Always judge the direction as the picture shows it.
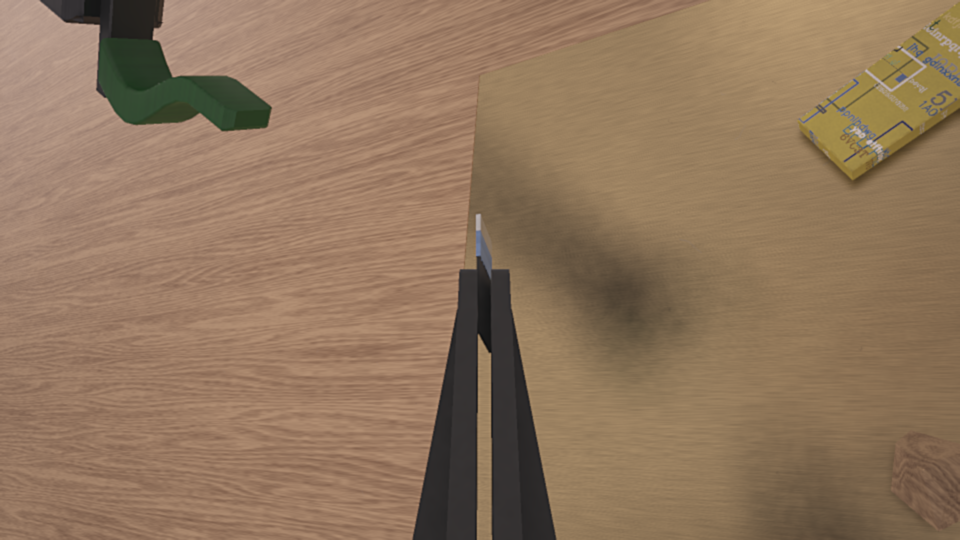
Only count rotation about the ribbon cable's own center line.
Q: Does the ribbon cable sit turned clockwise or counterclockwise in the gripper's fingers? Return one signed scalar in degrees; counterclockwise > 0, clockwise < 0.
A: +14
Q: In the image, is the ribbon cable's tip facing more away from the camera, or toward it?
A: away
